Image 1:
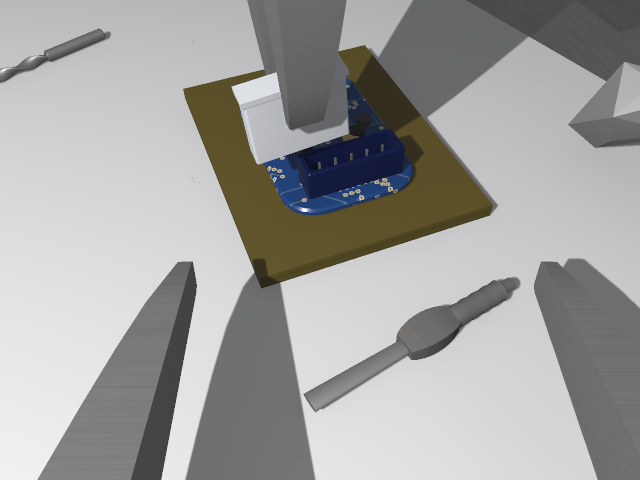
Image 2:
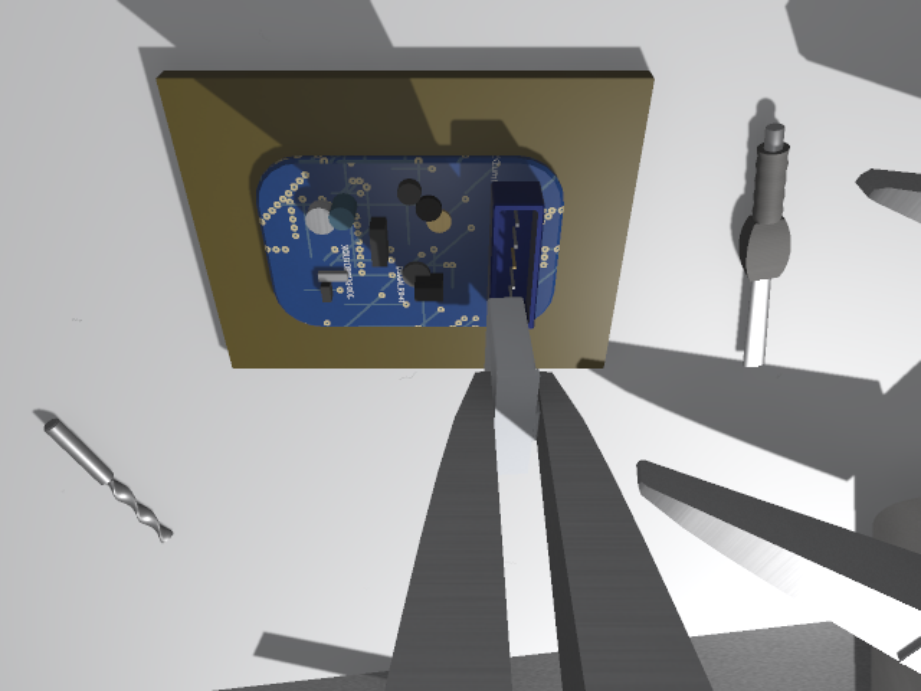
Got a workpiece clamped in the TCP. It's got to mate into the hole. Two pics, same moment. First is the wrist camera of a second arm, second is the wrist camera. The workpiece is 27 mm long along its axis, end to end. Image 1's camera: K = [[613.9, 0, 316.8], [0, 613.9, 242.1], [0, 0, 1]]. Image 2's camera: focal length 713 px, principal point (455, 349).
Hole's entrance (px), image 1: (351, 150)
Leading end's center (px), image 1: (300, 141)
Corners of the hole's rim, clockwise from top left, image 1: (301, 155), (389, 131), (400, 146), (310, 171)
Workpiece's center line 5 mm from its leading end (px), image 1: (298, 130)
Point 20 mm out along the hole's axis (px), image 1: (352, 103)
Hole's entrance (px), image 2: (515, 271)
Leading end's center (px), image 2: (501, 346)
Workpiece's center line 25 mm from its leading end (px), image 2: (513, 423)
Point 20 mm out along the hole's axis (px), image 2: (520, 321)
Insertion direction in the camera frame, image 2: [0.00, -0.64, 0.77]
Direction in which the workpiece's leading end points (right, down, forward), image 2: [-0.05, -0.70, 0.71]
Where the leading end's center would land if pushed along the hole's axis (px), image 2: (500, 328)
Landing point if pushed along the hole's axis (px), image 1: (301, 158)
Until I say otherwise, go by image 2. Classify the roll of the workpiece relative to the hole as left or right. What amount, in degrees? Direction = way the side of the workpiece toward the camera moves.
0°
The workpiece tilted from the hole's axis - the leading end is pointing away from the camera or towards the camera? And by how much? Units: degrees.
Towards, 5°
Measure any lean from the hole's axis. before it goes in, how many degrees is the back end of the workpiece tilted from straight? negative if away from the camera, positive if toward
-5°
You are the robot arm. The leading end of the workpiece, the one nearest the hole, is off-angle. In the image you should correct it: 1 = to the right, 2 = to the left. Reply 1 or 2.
1
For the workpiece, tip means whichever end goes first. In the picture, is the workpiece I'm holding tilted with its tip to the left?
Yes
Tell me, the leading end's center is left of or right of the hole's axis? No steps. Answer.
Left
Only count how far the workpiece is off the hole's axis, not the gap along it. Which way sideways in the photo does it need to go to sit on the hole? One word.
right
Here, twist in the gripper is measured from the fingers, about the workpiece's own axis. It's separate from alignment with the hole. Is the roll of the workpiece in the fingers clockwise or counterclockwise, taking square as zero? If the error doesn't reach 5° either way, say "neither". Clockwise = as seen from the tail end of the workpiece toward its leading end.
neither
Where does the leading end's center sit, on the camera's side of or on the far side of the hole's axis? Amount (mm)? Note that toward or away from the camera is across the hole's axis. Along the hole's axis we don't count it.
Far side, 17 mm
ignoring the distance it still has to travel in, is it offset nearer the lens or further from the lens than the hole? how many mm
further from the lens, 17 mm
